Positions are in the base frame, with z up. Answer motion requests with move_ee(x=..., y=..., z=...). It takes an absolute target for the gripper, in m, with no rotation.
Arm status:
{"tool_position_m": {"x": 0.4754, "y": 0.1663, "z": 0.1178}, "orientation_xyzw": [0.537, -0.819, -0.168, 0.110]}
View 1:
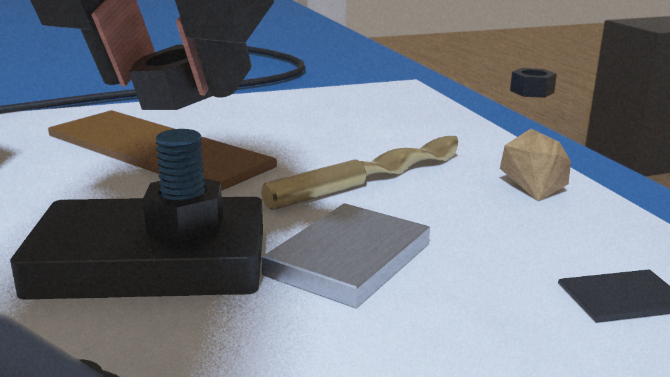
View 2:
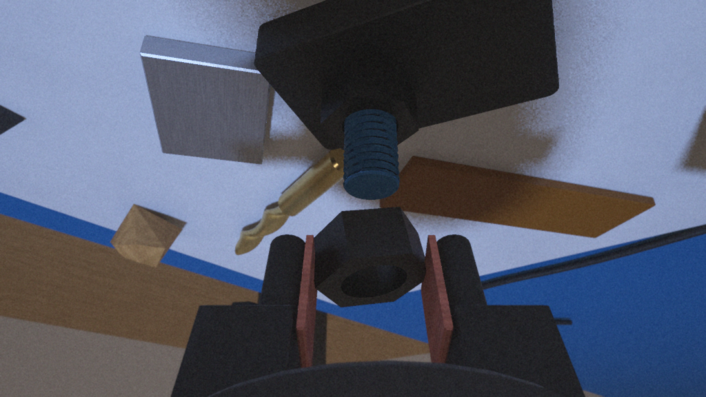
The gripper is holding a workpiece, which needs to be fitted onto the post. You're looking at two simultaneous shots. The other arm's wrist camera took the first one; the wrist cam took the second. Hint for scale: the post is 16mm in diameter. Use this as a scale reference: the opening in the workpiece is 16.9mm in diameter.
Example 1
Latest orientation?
[0.537, -0.819, -0.168, 0.110]
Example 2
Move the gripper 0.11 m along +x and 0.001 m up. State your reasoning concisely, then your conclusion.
Now at {"x": 0.4754, "y": 0.1663, "z": 0.1178}
Move by {"x": 0.1100, "y": 0.0000, "z": 0.0010}
x: 0.4754 + 0.1100 = 0.5854
y: 0.1663 + 0.0000 = 0.1663
z: 0.1178 + 0.0010 = 0.1188
=> move_ee(x=0.5854, y=0.1663, z=0.1188)
